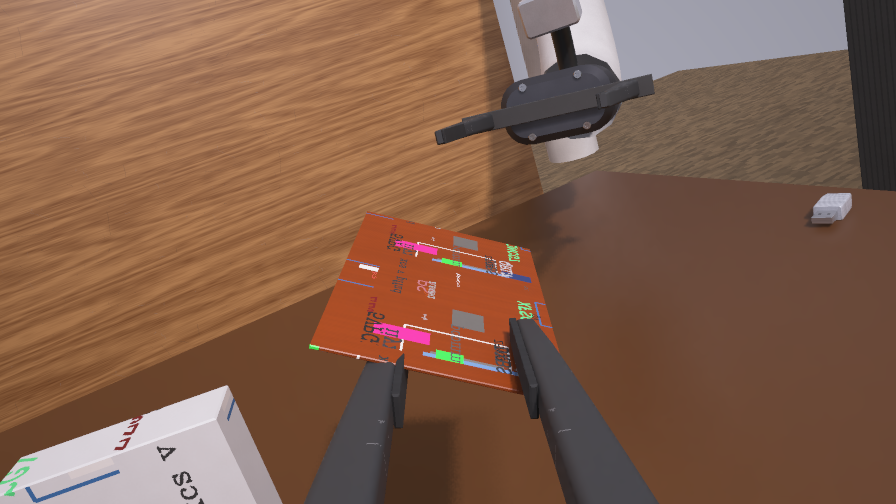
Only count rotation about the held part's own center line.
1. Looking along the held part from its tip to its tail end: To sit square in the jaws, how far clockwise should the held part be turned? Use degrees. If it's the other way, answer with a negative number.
17
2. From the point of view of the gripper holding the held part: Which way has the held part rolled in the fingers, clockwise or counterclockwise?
Clockwise
